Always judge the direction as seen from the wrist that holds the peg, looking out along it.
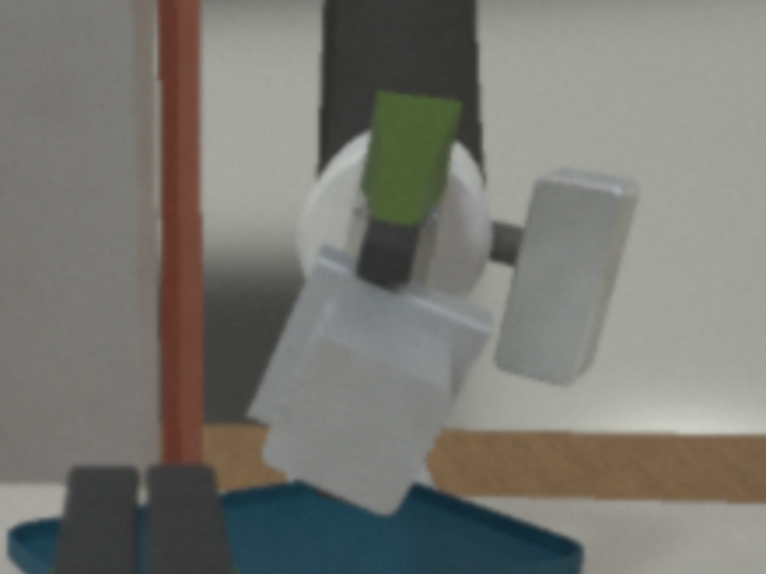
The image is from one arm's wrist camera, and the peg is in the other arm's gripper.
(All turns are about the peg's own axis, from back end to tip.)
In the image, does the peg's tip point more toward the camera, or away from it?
Toward
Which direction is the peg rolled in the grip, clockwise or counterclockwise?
Counterclockwise
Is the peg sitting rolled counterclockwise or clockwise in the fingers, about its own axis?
Counterclockwise
